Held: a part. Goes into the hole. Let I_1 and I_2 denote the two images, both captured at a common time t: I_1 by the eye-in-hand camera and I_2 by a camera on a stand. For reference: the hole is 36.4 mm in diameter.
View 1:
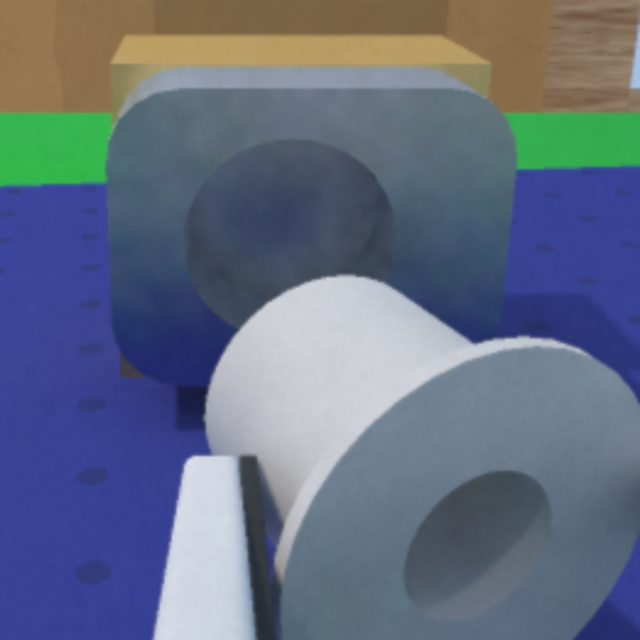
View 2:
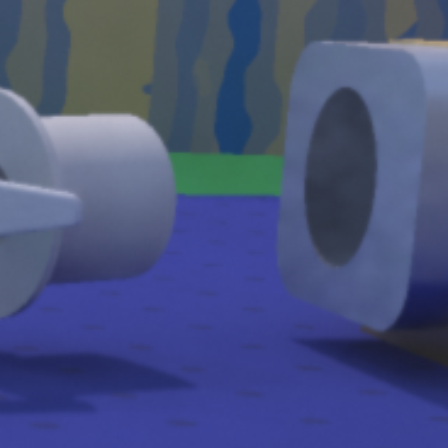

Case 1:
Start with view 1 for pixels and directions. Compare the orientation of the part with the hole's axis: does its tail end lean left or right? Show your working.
Leading end at x=322, y=393
30 mm back along its center line: x=460, y=529
If it were straight, that would be at x=358, y=535
The difference has a component of 101.7 px right
At about 9.93 px/mm, that's 101.7 / 9.93 = 10.2 mm
Its tail end leans asin(10.2 / 30) = 20° that way, so its leading end points left
=> Right

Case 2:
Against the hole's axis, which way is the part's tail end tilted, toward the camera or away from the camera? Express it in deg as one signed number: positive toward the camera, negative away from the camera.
-7

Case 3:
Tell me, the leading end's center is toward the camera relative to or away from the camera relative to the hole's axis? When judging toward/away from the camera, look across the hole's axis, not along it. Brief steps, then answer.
View 1: leading end at x=322, y=393, hole at x=290, y=243
View 2: leading end at x=123, y=197, hole at x=339, y=178
Let g be the gap along the axis, d the offset away from view 1's camera, and s the offset to the right in view 1
s ≈ -1.0 mm
In view 1 it looks 19.8 mm out along the axis: 0.34 g + 0.94 d + 0.01 s = 19.8
In view 2 it looks 41.6 mm out along the axis: 0.92 g - 0.07 d - 0.38 s = 41.6
Solving: g = 45.2 mm, d = 4.7 mm
=> Away

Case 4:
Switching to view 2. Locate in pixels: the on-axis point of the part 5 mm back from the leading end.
x=102, y=198

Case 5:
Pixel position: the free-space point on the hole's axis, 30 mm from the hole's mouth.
x=196, y=174

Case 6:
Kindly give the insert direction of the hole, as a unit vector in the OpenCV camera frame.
[0.99, 0.00, 0.17]

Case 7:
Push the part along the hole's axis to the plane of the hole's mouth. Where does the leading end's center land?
x=337, y=202

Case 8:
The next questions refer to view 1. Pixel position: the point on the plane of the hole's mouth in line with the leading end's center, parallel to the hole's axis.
x=291, y=269

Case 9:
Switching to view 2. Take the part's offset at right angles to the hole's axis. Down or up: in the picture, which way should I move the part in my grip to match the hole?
up

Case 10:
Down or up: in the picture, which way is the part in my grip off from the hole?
down

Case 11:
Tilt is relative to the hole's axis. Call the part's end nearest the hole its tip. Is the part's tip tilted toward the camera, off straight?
No.
